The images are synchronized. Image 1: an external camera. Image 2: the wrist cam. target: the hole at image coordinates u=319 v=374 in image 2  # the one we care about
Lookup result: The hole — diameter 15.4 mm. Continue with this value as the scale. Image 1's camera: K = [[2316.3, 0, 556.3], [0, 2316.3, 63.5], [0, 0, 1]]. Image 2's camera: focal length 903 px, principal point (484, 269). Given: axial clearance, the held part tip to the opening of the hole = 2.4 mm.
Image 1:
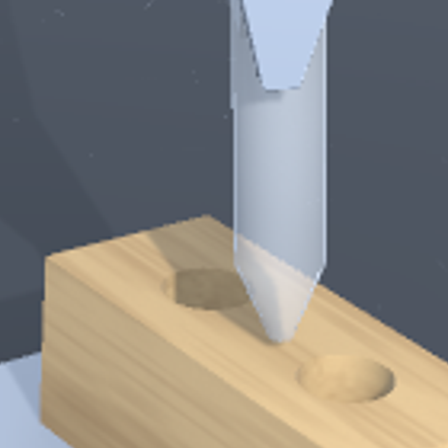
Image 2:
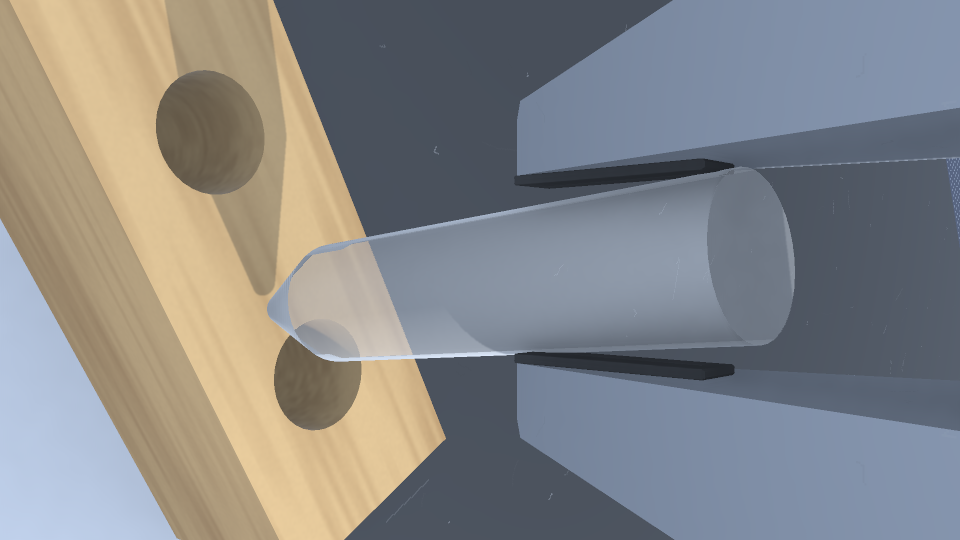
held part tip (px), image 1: (280, 337)
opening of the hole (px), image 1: (345, 378)
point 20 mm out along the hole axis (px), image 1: (356, 261)
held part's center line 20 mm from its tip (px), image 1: (280, 216)
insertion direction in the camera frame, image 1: [-0.11, 0.93, 0.34]
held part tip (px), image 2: (278, 309)
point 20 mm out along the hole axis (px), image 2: (423, 386)
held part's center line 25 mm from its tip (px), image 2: (405, 294)
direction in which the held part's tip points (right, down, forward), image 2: [-0.72, 0.09, 0.69]
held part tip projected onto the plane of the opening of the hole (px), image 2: (267, 308)
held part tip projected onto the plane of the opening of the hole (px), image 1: (279, 351)
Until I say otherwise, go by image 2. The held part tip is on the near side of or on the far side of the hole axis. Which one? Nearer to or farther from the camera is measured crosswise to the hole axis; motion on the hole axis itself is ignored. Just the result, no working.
near side
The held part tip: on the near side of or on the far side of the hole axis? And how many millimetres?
10 mm to the near side
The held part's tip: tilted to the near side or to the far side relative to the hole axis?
far side
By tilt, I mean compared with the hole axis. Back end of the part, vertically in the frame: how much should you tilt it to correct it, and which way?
5°, down
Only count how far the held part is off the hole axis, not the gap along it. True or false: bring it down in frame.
True
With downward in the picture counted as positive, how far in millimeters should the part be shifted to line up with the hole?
+8 mm
